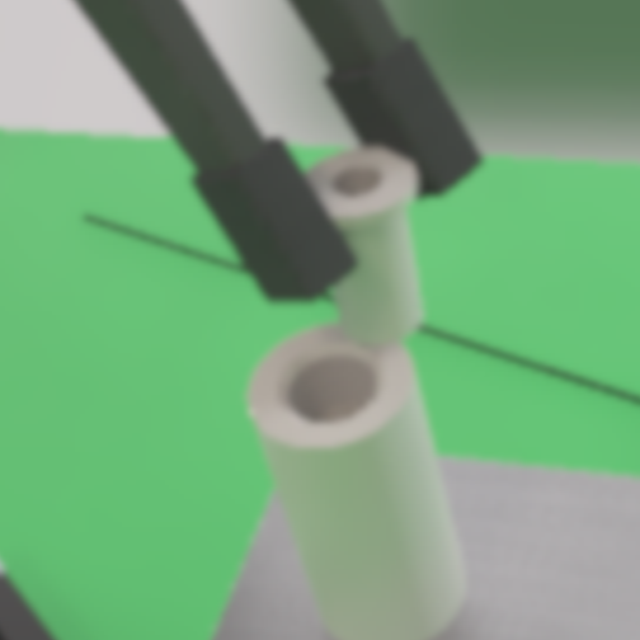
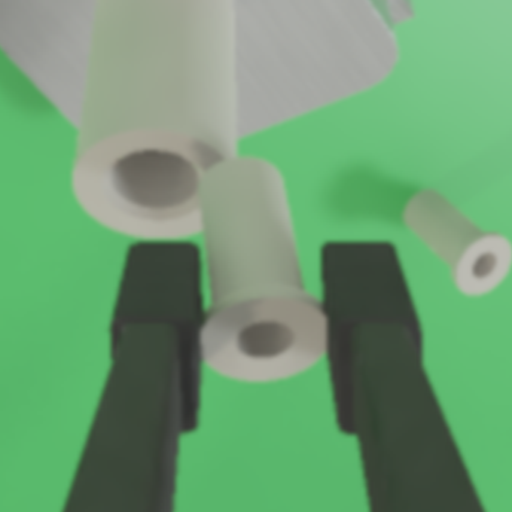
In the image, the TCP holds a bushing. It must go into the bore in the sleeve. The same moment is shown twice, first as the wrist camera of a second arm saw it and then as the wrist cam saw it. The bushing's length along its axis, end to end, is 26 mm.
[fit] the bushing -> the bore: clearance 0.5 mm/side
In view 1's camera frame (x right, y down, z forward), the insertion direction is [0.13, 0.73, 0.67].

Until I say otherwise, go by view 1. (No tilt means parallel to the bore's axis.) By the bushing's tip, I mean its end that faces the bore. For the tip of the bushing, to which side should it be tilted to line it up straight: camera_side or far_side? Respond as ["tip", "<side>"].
["tip", "far_side"]
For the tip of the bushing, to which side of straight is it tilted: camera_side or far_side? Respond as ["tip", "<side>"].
["tip", "camera_side"]
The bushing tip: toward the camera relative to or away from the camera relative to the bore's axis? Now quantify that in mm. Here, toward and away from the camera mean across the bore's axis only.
Away, 9 mm
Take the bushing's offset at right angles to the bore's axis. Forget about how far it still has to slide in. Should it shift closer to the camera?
Yes
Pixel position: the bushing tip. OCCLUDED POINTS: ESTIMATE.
(381, 318)
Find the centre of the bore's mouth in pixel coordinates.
(330, 383)
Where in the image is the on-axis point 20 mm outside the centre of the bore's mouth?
(302, 289)
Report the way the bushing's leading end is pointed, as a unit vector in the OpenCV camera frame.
[0.09, 0.81, 0.58]
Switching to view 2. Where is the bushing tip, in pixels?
(240, 187)
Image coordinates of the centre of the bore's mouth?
(154, 186)
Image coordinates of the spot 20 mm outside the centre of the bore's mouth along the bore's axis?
(148, 302)
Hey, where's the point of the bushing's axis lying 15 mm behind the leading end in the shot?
(253, 270)
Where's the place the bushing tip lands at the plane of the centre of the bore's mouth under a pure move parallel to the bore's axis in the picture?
(240, 177)
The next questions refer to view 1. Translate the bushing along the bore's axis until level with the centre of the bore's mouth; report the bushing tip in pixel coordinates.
(383, 326)
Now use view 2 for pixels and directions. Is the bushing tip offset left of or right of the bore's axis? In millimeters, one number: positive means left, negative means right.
-13
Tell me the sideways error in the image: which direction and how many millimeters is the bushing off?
Right, 13 mm
